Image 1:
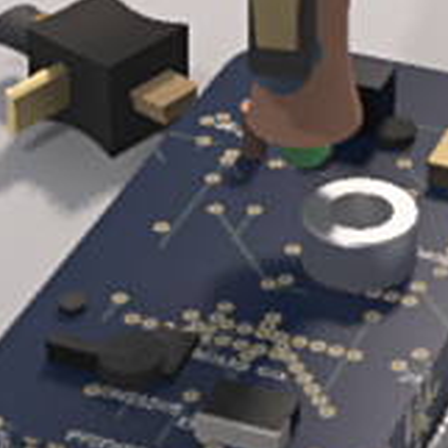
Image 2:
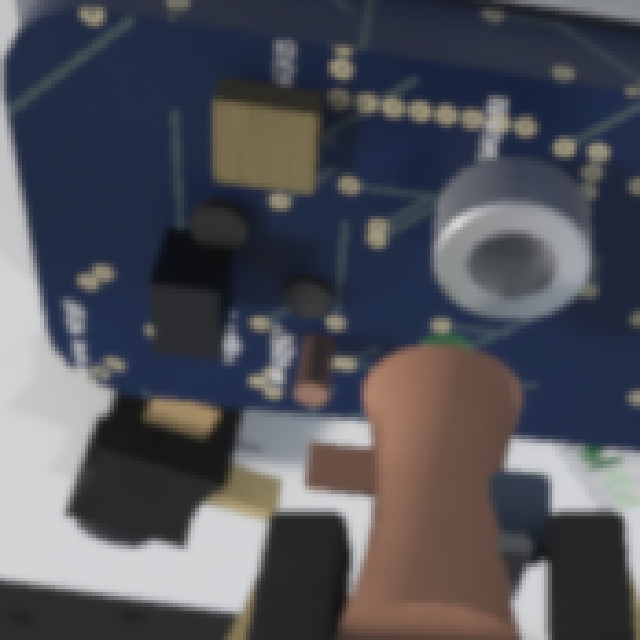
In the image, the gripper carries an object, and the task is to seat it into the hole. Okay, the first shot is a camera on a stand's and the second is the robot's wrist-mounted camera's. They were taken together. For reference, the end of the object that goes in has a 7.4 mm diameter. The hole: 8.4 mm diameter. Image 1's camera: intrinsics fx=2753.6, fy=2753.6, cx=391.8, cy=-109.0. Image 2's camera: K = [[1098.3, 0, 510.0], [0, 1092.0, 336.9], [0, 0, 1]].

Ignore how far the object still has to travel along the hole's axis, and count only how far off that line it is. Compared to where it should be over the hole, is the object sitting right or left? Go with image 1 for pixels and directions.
left
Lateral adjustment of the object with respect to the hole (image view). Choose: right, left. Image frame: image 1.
Right
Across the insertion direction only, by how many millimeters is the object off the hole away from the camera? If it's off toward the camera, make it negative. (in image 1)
+7.9 mm
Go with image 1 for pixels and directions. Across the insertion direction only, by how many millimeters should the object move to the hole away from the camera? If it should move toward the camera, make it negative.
-7.9 mm
